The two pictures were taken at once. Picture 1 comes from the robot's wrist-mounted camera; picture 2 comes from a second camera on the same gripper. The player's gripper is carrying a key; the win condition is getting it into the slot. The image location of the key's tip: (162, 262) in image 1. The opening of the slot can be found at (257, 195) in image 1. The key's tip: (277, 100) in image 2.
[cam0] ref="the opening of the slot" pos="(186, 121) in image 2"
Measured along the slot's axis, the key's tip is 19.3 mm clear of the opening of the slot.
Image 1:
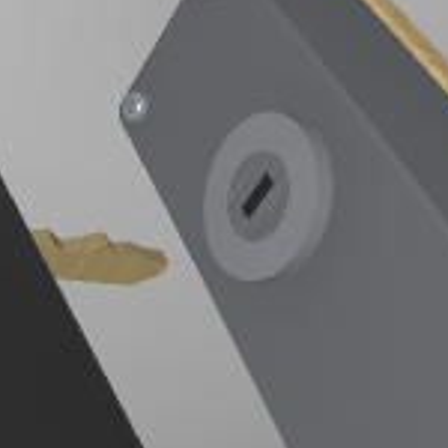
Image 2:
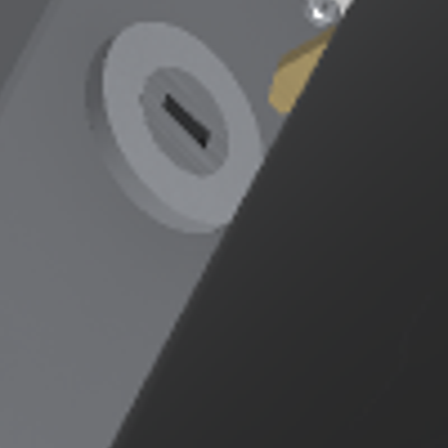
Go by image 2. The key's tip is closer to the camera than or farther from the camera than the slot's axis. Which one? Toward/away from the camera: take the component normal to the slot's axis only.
Closer
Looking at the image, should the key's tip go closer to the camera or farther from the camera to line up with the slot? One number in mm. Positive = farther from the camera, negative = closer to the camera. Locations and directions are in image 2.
11
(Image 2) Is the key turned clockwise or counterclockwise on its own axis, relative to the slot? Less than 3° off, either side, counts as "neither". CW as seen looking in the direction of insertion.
neither
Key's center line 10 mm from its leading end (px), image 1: (91, 255)
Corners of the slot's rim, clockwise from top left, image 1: (266, 171), (274, 183), (248, 219), (241, 207)
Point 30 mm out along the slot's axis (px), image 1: (68, 170)
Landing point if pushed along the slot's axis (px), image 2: (136, 177)
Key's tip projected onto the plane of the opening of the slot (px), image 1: (281, 271)
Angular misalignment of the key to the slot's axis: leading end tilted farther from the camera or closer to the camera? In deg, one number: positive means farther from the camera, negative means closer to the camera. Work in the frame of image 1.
0
